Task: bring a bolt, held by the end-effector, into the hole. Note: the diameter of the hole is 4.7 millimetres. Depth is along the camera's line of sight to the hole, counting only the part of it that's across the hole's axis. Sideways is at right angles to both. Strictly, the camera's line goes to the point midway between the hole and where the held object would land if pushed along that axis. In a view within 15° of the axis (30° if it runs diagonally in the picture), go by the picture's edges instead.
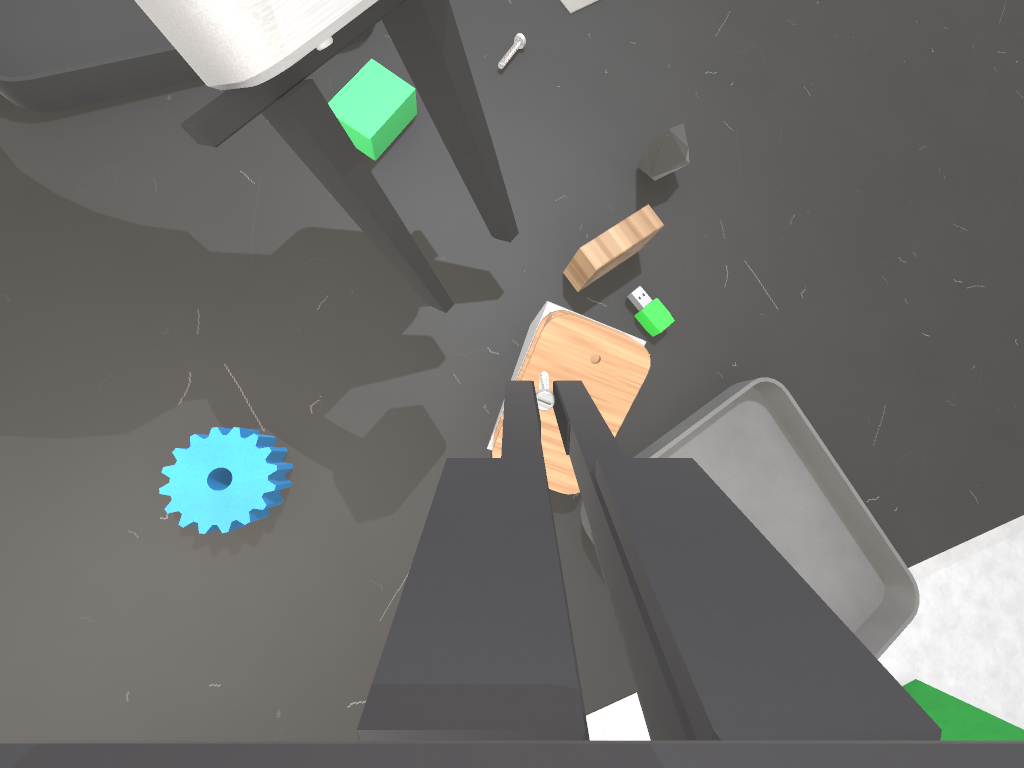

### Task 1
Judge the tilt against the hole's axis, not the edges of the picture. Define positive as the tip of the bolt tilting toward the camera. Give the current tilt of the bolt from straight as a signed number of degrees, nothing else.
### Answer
2
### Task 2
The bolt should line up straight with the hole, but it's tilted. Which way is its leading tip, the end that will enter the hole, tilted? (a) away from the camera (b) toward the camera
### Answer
b
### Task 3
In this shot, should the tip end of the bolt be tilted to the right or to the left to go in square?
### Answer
It should be tilted to the left.
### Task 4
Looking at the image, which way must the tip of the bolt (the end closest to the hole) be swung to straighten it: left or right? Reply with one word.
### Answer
left
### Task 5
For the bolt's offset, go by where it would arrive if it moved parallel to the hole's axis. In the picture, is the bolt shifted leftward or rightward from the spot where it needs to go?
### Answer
It's shifted leftward.
